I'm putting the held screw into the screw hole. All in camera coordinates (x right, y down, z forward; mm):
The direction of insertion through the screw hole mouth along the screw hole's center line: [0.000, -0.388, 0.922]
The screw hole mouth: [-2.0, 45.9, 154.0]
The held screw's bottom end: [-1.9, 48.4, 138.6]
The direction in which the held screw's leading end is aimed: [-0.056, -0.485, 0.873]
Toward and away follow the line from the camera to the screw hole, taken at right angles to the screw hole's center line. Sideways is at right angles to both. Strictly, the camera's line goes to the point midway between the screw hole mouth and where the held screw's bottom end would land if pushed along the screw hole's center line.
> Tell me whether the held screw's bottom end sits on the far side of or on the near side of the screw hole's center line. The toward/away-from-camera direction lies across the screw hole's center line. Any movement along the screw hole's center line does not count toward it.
near side
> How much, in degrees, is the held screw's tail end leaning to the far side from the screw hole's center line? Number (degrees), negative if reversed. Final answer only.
6
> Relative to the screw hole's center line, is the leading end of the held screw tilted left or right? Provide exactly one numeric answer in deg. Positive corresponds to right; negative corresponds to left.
-3
